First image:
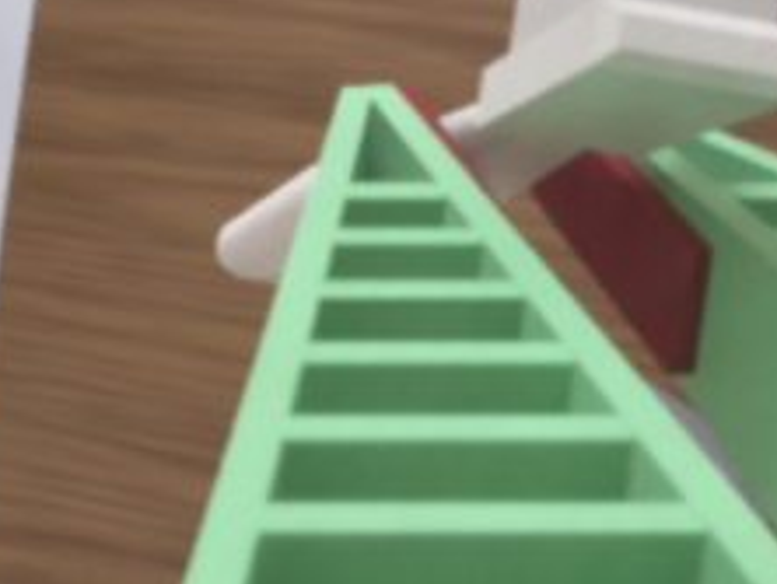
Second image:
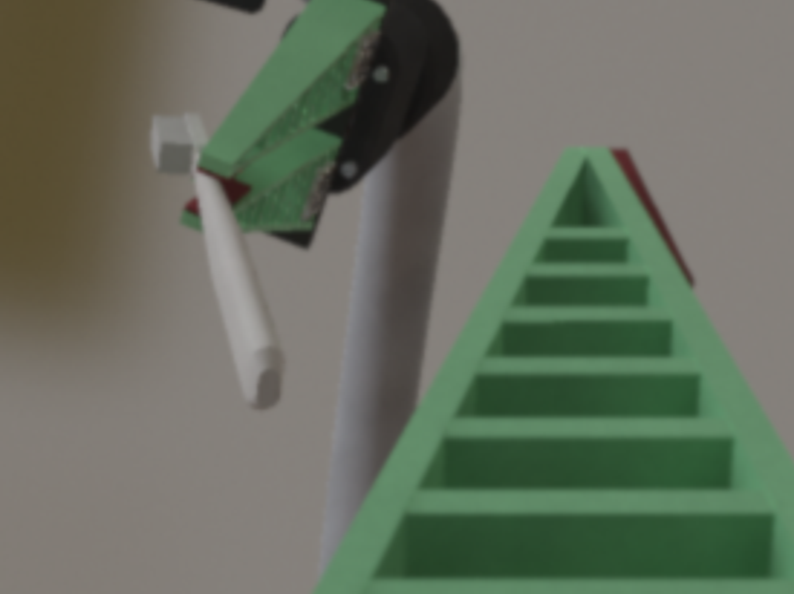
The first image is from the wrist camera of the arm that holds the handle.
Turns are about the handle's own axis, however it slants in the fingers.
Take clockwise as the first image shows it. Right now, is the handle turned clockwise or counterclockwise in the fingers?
Clockwise

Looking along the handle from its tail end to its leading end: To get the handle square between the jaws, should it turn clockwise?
No

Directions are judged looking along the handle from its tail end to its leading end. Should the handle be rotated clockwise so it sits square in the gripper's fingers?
No
